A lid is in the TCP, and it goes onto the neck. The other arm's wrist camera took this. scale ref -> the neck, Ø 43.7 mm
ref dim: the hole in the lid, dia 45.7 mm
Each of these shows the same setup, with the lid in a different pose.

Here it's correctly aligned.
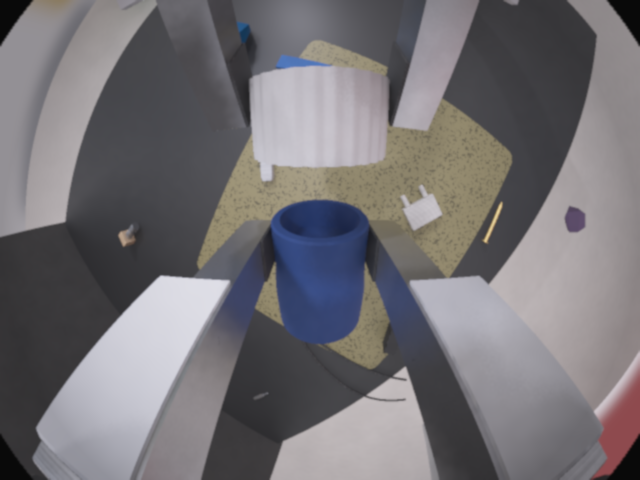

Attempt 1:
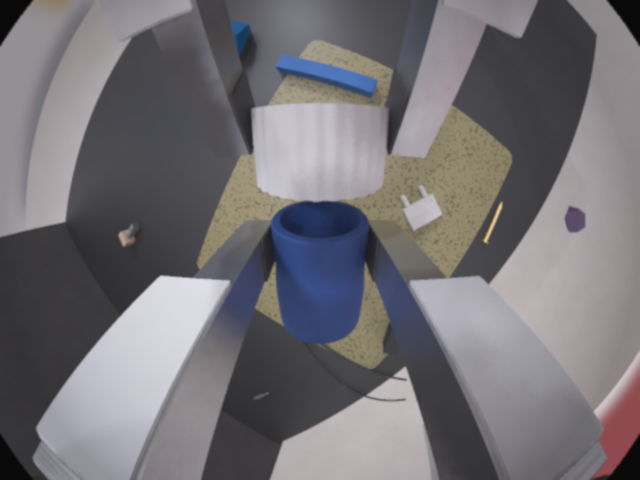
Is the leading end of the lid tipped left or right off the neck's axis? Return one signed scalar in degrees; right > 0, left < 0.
0.0
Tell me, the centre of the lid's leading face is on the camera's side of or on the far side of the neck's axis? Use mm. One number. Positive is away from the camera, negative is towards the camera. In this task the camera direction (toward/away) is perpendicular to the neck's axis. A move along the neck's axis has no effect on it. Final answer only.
0.0
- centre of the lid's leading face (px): x=320, y=177
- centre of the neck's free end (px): x=319, y=217
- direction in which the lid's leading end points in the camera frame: [0.00, 0.85, 0.53]

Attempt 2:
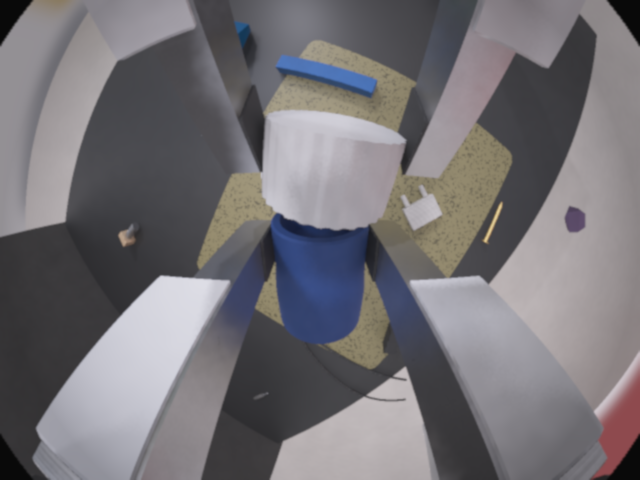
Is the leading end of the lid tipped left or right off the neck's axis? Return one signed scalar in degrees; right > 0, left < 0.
-8.7
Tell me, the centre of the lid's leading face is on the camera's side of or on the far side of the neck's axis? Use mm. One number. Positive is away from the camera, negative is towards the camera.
-1.9
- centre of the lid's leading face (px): x=324, y=192
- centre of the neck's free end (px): x=319, y=217
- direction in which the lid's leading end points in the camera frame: [-0.15, 0.77, 0.62]

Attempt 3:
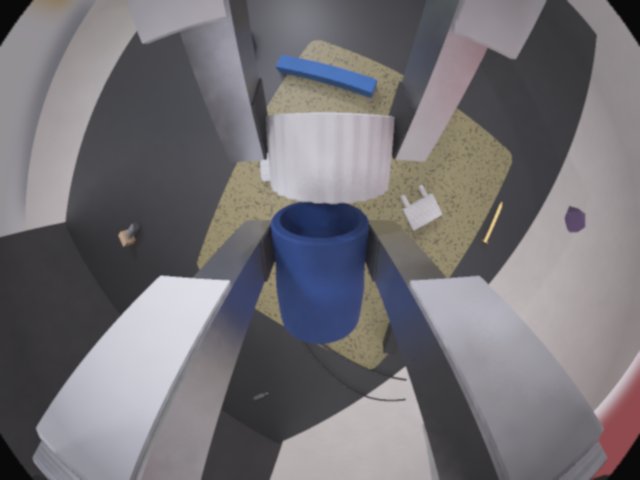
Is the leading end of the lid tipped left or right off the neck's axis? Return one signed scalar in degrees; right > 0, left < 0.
0.0
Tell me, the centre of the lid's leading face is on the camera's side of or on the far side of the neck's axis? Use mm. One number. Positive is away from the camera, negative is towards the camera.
+6.0
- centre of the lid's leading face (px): x=329, y=181
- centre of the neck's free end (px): x=319, y=217
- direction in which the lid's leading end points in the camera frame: [0.00, 0.85, 0.53]

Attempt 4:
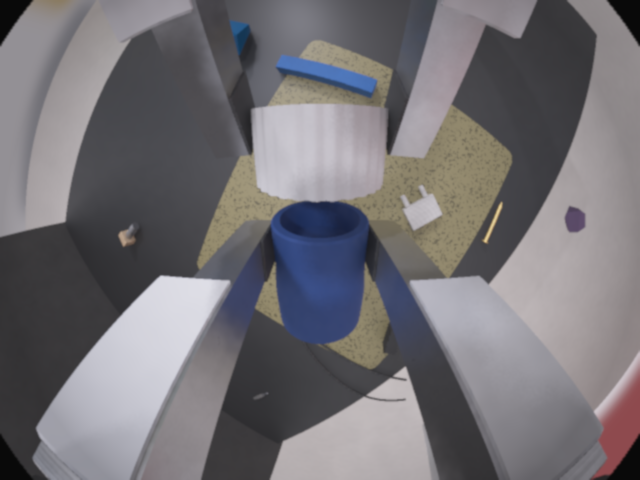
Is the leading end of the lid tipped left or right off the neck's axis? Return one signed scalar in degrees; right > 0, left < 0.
-0.1
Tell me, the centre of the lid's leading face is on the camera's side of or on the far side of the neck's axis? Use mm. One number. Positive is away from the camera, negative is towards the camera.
+0.2
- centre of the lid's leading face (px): x=319, y=178
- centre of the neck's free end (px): x=319, y=217
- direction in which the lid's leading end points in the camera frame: [0.00, 0.85, 0.53]
